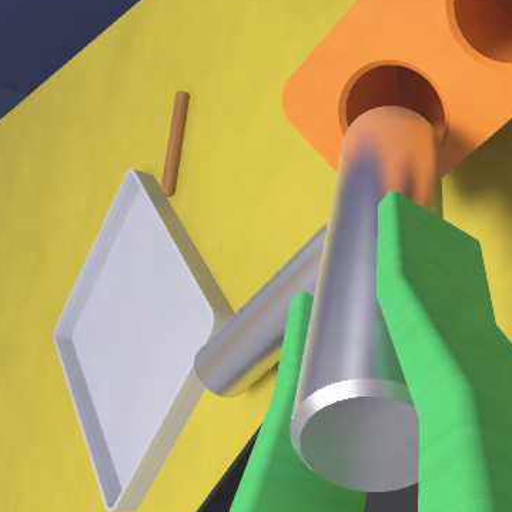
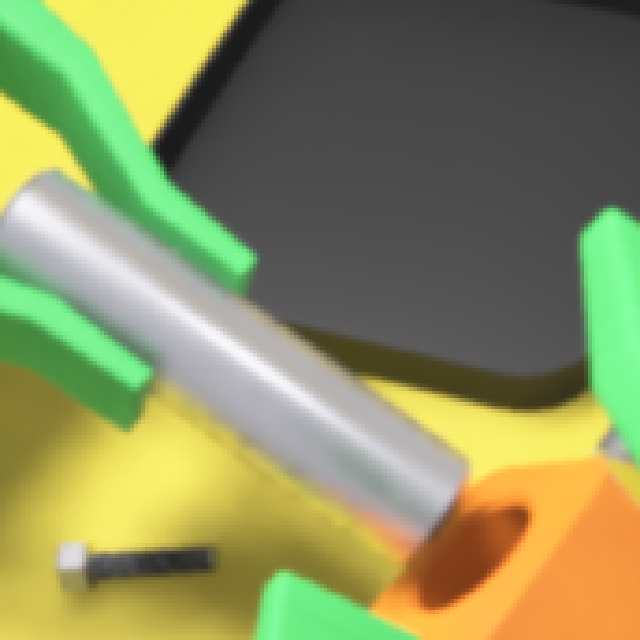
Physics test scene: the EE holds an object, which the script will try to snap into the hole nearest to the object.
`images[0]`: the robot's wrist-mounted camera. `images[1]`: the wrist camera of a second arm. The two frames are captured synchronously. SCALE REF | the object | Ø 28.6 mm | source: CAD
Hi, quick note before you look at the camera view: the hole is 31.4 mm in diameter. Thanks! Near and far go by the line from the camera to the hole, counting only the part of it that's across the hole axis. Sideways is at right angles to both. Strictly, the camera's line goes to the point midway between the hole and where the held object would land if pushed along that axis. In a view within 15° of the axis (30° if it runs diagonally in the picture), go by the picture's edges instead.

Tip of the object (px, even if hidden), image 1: [391, 149]
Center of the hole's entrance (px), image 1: [392, 119]
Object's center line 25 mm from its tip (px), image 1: [388, 191]
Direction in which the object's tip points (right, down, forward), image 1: [0.03, -0.60, 0.80]
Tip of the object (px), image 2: [439, 517]
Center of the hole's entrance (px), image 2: [469, 552]
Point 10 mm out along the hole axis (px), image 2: [439, 520]
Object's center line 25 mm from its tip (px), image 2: [344, 451]
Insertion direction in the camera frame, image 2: [0.62, 0.69, 0.38]
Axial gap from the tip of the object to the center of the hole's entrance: 8 mm
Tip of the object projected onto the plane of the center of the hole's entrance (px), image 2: [463, 541]
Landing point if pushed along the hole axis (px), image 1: [399, 140]
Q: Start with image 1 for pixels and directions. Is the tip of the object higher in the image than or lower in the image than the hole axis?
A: Lower
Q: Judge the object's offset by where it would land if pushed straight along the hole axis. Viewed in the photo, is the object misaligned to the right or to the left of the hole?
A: Right
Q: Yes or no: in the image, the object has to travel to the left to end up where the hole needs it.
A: Yes
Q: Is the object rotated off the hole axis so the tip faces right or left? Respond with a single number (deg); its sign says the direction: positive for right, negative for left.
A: -15.9
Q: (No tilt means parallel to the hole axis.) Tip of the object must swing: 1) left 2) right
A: 2
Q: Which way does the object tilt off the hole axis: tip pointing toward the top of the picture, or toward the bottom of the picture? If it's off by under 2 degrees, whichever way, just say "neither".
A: Up
